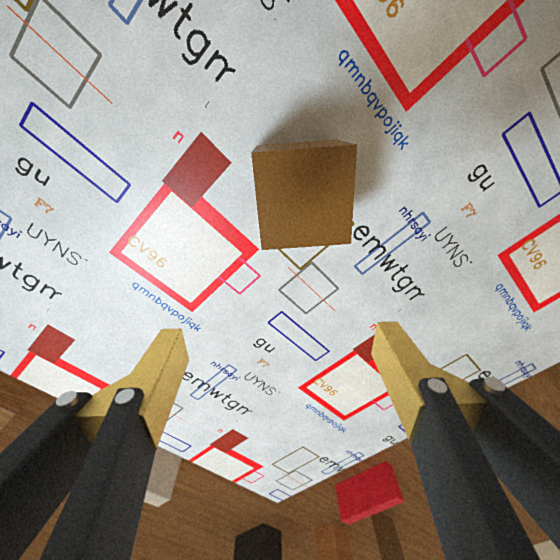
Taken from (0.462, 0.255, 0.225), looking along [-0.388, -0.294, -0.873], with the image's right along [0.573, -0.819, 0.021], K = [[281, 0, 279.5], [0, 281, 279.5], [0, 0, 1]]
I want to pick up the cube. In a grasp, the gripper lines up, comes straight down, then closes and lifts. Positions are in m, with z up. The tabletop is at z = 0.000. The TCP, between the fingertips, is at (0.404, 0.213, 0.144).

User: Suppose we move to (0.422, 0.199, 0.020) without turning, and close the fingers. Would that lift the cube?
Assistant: Yes.
